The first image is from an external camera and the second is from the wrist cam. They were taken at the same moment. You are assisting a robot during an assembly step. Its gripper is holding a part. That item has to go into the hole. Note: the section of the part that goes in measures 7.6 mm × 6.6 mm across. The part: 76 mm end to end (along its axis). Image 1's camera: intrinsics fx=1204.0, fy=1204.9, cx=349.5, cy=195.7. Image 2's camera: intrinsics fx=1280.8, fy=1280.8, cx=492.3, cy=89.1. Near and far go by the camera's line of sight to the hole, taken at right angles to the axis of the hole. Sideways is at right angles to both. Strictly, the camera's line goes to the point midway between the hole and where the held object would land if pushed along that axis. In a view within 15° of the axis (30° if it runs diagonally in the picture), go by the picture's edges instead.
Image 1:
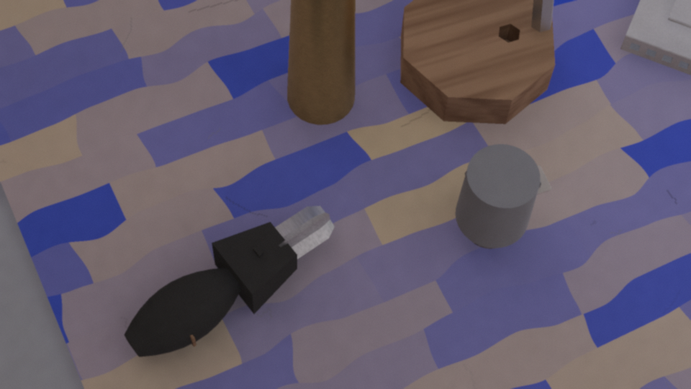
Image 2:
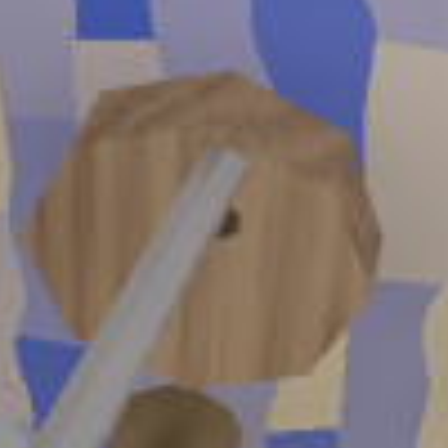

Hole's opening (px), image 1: (509, 33)
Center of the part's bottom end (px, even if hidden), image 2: (226, 163)
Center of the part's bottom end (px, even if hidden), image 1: (541, 25)

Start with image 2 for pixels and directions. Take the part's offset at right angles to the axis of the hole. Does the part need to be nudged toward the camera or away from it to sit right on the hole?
Away from it

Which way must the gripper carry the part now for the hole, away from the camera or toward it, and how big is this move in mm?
Away from the camera, 11.6 mm.
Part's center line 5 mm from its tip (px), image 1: (542, 15)
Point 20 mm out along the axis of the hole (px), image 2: (183, 309)

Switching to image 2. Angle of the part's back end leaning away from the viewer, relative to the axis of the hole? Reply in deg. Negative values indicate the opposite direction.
5.1

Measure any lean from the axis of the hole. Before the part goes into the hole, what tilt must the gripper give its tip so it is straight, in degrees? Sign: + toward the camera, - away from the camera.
-5.1°
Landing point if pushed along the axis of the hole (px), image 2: (227, 160)
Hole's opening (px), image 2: (216, 220)

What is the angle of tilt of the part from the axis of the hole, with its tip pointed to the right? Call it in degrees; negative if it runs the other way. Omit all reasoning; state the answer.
6.0

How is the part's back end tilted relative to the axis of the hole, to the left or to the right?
Left
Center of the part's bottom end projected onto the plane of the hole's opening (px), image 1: (541, 26)

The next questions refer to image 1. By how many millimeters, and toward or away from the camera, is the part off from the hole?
6.3 mm away from the camera.
